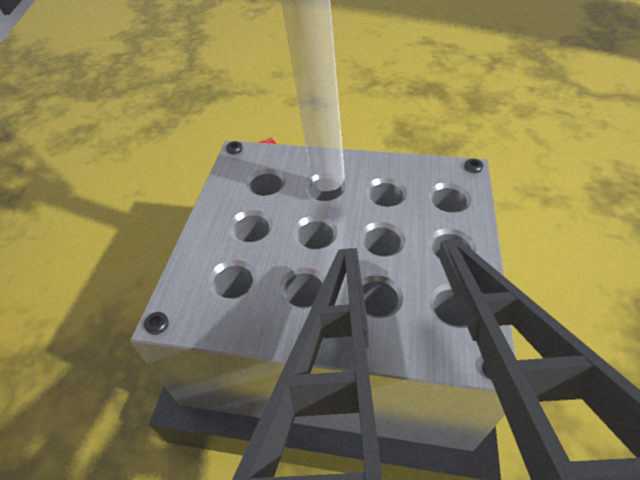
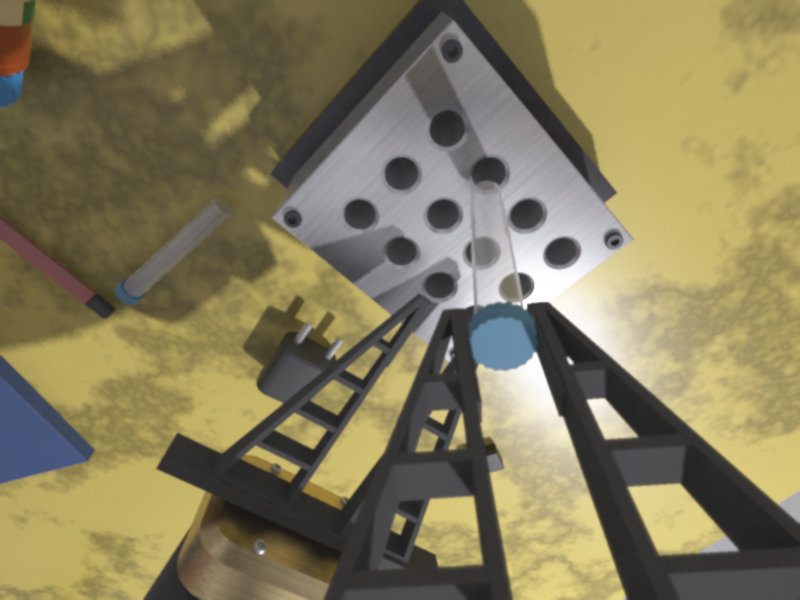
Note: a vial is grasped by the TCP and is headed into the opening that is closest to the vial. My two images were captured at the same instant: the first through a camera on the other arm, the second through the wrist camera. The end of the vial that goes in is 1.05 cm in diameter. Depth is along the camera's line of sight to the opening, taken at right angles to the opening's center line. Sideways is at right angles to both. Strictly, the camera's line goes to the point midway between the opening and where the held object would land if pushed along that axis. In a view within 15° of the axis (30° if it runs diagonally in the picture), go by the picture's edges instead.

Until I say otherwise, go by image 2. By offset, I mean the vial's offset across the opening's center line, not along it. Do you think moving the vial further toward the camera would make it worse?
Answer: No
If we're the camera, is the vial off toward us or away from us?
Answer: away from us
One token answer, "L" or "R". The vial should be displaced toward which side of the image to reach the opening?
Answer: R
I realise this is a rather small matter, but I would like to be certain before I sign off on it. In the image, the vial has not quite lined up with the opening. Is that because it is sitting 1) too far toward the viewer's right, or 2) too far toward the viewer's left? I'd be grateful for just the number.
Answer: 2
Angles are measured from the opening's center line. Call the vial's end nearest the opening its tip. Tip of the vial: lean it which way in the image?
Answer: Left
